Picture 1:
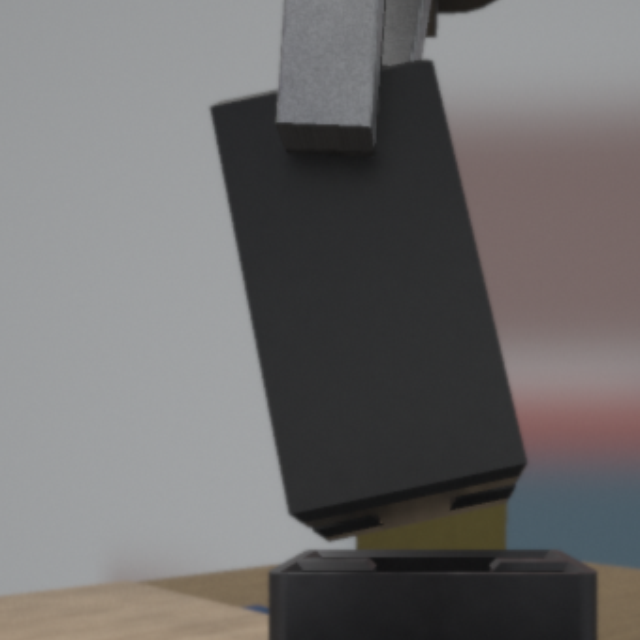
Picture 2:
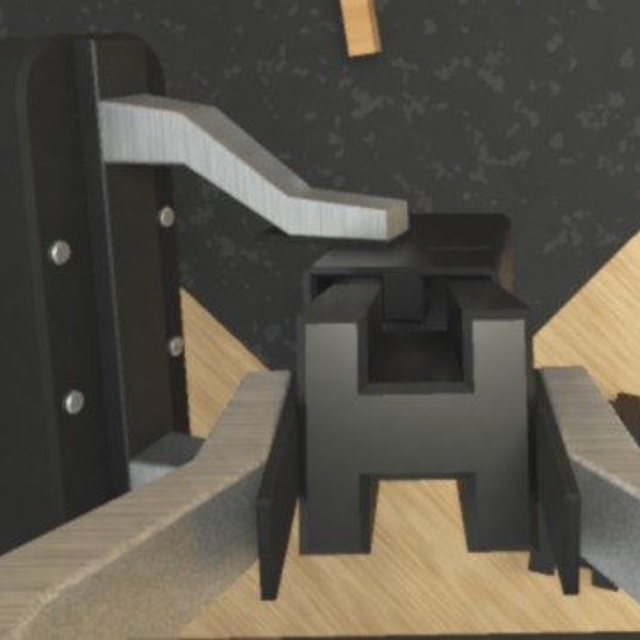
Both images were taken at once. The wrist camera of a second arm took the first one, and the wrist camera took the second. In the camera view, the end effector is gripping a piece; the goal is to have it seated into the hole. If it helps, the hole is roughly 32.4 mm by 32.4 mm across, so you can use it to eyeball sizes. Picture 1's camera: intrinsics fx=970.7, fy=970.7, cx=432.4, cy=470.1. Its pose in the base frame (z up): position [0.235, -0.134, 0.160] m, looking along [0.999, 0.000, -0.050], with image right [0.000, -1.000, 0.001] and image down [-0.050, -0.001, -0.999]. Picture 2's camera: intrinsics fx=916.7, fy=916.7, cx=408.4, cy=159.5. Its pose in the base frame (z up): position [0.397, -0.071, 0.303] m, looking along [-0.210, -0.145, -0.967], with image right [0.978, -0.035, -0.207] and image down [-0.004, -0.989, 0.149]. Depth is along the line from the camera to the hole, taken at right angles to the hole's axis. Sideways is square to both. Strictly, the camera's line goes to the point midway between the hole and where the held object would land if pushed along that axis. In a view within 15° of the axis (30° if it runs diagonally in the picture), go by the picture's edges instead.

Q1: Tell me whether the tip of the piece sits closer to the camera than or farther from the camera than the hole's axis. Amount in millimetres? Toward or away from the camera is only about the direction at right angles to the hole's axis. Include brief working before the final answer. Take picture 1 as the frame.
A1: Picture 1: tip at (414, 512), hole at (432, 559)
Picture 2: tip at (415, 363), hole at (403, 363)
Let g be the gap along the axis, d the offset away from picture 1's camera, and s the offset to the right in picture 1
s ≈ -2.4 mm
In picture 1 it looks 6.3 mm out along the axis: 1.0 g + 0.08 d = 6.3
In picture 2 it looks 2.1 mm across the axis (right is positive): 0.91 d + 0.41 s = 2.1
Solving: g = 6.0 mm, d = 3.4 mm
Answer: farther, 3.4 mm
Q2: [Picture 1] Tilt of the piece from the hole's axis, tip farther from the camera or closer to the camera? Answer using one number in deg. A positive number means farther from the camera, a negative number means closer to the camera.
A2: -9
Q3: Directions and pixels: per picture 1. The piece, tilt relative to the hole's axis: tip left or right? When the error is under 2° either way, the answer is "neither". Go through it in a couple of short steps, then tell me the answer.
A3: Tip at (414, 512)
50 mm back along its center line: (340, 168)
If it were straight, that would be at (414, 137)
The difference has a component of 76.5 px left
At about 7.29 px/mm, that's 76.5 / 7.29 = 10.5 mm
Its tail end leans asin(10.5 / 50) = 12° that way, so its tip points right
Answer: right
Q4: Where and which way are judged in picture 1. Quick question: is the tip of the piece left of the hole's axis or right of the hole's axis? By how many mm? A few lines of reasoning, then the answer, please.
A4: Tip at (414, 512), hole at (432, 559)
Gap along the axis ≈ 6.0 mm
Pushed straight in, it lands at (414, 557)
Its miss has a component of 18.2 px left
Scale that way ≈ 7.62 px/mm
Offset = 18.2 / 7.62 = 2.4 mm
Answer: left, 2.4 mm
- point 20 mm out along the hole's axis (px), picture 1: (432, 405)
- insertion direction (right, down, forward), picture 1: [0.00, 1.00, -0.01]
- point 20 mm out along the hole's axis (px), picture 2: (384, 407)
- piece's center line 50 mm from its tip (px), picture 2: (416, 423)
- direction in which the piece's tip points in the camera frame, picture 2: [0.00, 0.07, 1.00]
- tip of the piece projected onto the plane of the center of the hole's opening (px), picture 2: (420, 351)
